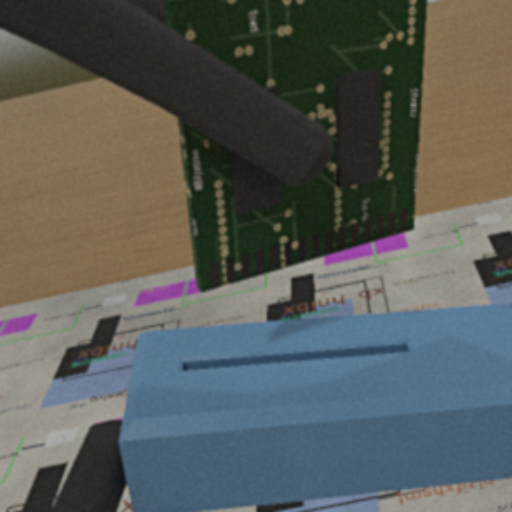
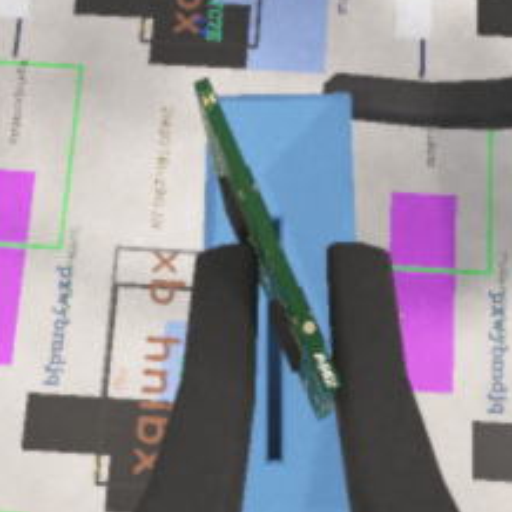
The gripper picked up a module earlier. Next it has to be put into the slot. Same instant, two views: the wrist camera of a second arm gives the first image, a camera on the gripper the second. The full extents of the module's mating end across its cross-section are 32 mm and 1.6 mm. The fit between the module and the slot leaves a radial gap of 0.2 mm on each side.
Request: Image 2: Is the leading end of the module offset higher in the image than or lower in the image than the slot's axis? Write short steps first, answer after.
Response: Leading end at (270, 292), slot at (274, 332)
Gap along the axis ≈ 15.9 mm
Pushed straight in, it lands at (273, 313)
Its miss has a component of 18.2 px up in the image
Scale that way ≈ 7.44 px/mm
Offset = 18.2 / 7.44 = 2.4 mm
Final answer: higher
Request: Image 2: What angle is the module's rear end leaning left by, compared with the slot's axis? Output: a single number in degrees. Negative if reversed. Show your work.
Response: Leading end at (270, 292)
30 mm back along its center line: (263, 234)
If it were straight, that would be at (263, 234)
The difference has a component of 0.0 px right
At about 10.14 px/mm, that's 0.0 / 10.14 = 0.0 mm
Its rear end leans asin(0.0 / 30) = 0° that way
Final answer: 0
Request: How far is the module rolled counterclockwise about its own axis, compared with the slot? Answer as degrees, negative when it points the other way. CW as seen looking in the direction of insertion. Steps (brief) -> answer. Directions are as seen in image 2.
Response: Across its leading end, its midline runs from (264, 295) to (276, 289)
Matched to the slot, that would run from (264, 292) to (277, 292)
So it's rolled about 23° counterclockwise
Final answer: 23
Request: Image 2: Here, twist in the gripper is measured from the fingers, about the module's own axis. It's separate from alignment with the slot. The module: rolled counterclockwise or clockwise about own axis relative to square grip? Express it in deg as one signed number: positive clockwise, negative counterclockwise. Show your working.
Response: Across its leading end, its midline runs from (264, 295) to (276, 289)
Square in the fingers, that would run from (264, 292) to (277, 292)
So it's rolled about 23° counterclockwise
Final answer: -23
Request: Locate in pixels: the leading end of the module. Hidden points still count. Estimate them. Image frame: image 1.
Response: (312, 257)
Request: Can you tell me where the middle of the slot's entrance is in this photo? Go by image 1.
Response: (297, 354)
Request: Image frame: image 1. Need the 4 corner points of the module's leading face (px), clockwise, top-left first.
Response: (196, 288), (407, 226), (414, 230), (201, 294)
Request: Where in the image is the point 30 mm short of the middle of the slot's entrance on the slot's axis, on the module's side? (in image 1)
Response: (291, 160)
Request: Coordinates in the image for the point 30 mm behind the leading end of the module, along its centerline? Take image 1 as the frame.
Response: (308, 28)
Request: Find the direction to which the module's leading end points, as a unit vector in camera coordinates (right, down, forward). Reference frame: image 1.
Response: [-0.01, 0.88, 0.48]
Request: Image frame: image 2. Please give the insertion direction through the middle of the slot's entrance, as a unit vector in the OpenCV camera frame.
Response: [0.00, 0.46, 0.89]
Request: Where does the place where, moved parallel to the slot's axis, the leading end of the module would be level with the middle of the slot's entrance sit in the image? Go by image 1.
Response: (314, 352)
